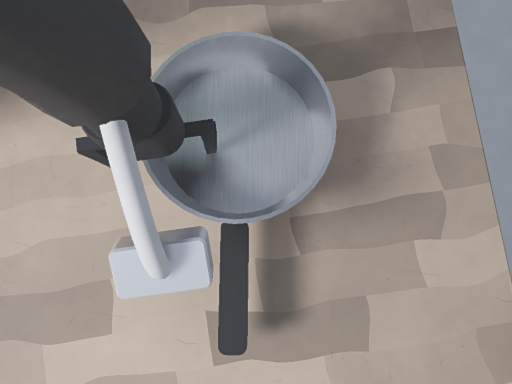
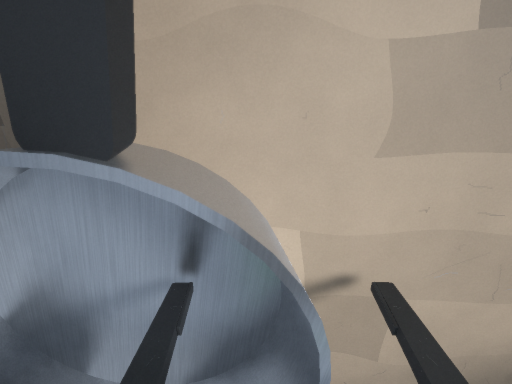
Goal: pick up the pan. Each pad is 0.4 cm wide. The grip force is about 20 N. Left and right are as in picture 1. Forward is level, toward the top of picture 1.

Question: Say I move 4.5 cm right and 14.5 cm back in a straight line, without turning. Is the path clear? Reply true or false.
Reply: false
